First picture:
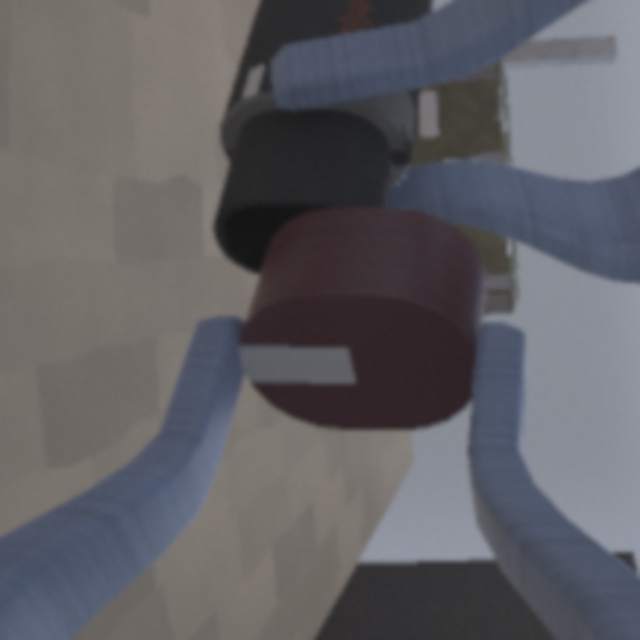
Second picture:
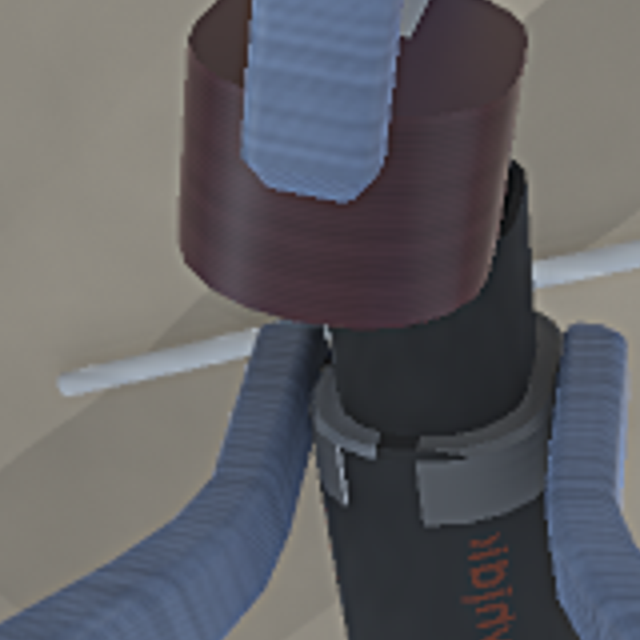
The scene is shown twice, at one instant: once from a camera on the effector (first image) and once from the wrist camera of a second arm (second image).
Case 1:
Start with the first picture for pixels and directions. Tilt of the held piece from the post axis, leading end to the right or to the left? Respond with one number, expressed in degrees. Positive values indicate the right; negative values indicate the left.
3

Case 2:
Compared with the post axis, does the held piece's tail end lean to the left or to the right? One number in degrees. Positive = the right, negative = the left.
-3
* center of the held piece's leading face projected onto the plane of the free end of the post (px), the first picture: [377, 262]
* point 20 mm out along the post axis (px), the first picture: [266, 385]
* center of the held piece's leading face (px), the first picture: [375, 277]
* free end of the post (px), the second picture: [423, 200]

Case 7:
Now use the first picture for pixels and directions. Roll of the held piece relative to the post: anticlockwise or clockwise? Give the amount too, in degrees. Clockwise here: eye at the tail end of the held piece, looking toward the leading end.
anticlockwise, 2 degrees

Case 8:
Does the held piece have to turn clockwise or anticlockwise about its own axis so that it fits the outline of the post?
clockwise

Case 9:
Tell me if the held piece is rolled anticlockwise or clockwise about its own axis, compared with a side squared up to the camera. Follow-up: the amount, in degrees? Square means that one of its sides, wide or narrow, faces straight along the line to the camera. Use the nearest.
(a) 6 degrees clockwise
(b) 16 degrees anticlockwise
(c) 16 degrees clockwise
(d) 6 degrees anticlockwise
b
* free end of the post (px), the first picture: [295, 241]
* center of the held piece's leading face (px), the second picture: [343, 230]

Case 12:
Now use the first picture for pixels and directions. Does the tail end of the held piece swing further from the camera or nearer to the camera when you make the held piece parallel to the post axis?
further

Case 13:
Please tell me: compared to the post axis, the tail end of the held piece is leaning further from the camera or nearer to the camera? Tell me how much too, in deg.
nearer, 11 degrees

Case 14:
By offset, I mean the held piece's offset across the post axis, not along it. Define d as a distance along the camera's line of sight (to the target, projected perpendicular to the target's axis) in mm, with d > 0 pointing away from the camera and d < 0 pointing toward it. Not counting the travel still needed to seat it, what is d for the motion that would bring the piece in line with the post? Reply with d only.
-1

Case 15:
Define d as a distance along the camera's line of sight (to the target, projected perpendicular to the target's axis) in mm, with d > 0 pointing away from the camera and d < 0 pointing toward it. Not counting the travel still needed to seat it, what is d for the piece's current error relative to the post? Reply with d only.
1
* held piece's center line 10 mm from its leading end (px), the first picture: [363, 336]
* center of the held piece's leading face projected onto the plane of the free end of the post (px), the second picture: [346, 257]
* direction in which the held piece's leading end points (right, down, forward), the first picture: [0.03, -0.57, 0.82]
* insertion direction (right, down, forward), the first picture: [0.03, -0.72, 0.69]

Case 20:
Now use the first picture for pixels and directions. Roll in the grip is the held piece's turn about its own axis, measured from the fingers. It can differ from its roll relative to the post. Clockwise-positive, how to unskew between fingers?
+2°

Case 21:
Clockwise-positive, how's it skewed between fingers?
-2°
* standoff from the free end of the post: 2 mm

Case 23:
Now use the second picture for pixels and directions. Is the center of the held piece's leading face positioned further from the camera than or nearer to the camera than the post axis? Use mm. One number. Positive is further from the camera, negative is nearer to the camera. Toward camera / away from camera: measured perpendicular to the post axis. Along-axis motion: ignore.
-8

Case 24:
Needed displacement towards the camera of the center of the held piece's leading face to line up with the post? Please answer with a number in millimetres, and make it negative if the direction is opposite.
-8
